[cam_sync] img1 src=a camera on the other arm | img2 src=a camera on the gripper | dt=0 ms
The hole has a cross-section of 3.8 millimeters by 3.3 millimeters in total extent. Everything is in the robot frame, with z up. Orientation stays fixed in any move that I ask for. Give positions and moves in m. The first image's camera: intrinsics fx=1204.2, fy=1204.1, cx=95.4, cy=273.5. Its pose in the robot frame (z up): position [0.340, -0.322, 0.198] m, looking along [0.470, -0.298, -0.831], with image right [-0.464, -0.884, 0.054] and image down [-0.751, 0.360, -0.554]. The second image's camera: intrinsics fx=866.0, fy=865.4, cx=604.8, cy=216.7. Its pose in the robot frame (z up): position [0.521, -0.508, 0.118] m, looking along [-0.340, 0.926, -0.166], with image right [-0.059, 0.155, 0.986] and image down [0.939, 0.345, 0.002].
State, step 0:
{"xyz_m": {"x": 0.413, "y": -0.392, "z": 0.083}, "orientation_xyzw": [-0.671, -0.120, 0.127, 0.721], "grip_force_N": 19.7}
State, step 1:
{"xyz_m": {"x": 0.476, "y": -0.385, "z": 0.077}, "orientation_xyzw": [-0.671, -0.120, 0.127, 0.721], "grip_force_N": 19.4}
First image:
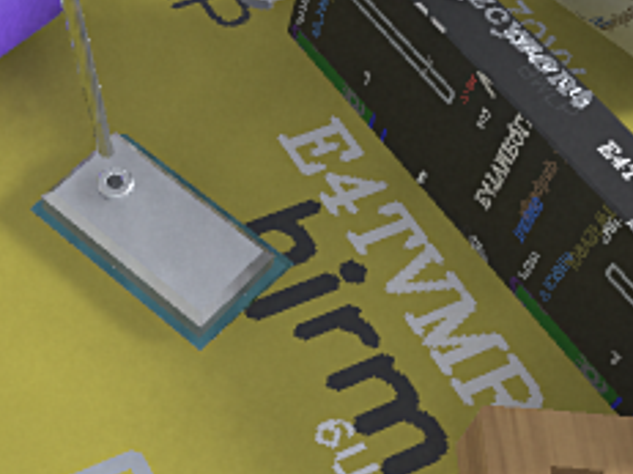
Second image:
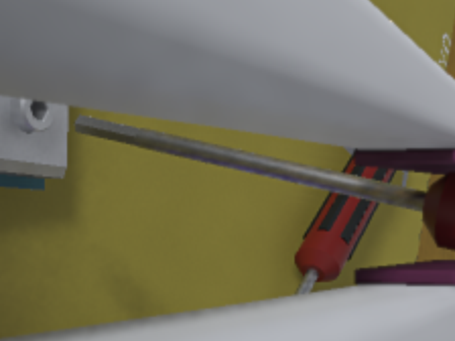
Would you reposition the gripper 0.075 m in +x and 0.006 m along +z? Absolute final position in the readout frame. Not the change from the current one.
{"x": 0.551, "y": -0.385, "z": 0.083}
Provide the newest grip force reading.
19.4 N
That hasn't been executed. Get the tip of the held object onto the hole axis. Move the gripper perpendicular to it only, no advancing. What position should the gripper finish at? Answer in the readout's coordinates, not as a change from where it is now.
{"x": 0.474, "y": -0.385, "z": 0.077}
